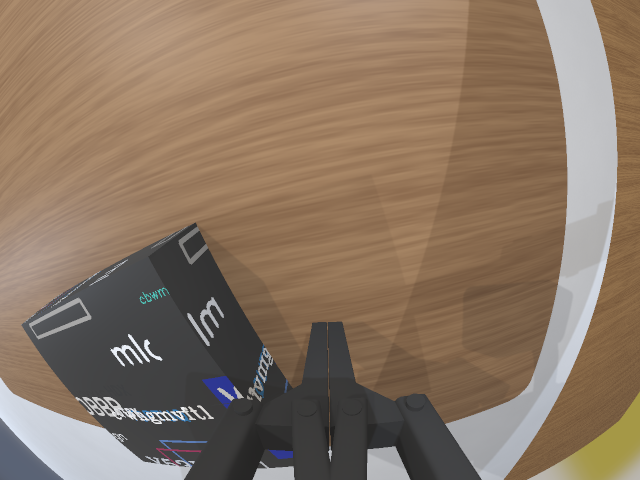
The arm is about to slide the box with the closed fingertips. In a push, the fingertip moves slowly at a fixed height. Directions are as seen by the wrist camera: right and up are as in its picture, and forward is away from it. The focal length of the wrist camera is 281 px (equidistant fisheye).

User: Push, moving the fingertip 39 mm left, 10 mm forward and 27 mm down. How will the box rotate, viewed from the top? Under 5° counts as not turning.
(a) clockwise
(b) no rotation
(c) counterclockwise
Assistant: a

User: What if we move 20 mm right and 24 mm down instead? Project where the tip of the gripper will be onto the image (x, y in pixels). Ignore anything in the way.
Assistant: (378, 392)
